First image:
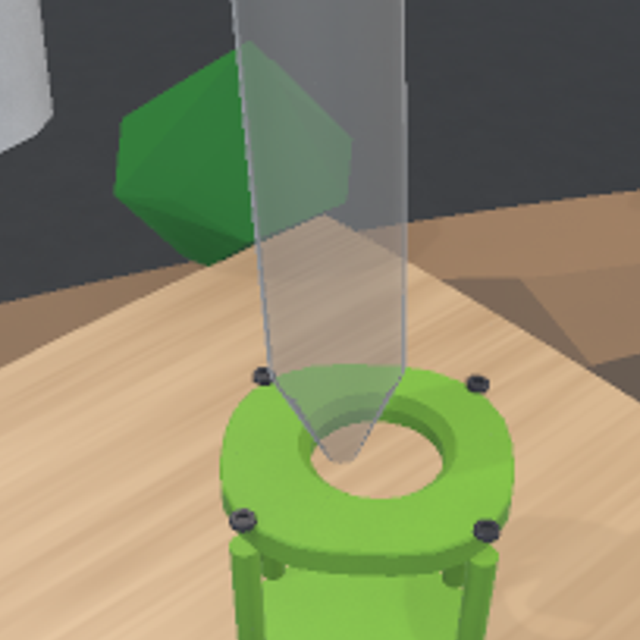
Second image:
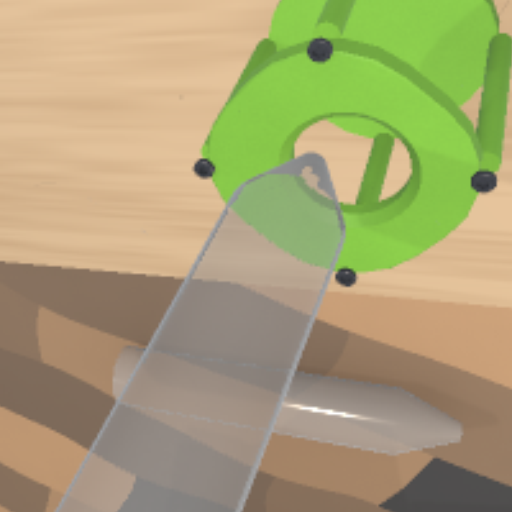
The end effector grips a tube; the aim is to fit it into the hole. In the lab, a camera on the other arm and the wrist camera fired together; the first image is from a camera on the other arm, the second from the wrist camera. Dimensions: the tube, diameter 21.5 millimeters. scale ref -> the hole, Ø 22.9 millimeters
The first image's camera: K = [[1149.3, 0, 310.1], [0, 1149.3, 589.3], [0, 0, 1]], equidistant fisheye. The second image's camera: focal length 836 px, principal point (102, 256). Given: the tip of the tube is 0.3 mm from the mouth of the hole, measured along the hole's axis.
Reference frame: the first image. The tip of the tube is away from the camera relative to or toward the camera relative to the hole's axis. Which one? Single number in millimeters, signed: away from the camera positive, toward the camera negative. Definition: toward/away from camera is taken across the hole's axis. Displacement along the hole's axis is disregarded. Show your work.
The first image: leading end at (341, 452), hole at (377, 442)
The second image: leading end at (312, 163), hole at (347, 172)
Let g be the gap along the axis, d the offset away from the first image's camera, and s the offset to the right in the first image
s ≈ -6.0 mm
In the first image it looks -1.9 mm out along the axis: 0.75 g + 0.66 d + 0.01 s = -1.9
In the second image it looks 0.1 mm out along the axis: 0.59 g - 0.72 d + 0.36 s = 0.1
Solving: g = 0.2 mm, d = -3.0 mm
=> -3.0
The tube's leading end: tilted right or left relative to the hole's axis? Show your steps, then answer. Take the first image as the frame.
Leading end at (341, 452)
50 mm back along its center line: (328, 192)
If it were straight, that would be at (344, 188)
The difference has a component of 16.0 px left
At about 7.22 px/mm, that's 16.0 / 7.22 = 2.2 mm
Its back end leans asin(2.2 / 50) = 3° that way, so its leading end points right
=> right
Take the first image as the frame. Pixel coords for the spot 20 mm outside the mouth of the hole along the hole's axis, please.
(381, 348)
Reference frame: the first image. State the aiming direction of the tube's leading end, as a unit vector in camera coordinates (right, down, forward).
[0.05, 0.64, 0.77]
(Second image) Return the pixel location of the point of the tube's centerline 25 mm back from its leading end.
(275, 243)
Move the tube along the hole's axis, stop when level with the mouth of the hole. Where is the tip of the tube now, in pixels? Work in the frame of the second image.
(313, 163)
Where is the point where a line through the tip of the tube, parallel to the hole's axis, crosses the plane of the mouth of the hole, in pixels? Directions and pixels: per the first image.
(341, 453)
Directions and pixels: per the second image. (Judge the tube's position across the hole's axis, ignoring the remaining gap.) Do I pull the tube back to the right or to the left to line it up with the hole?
right
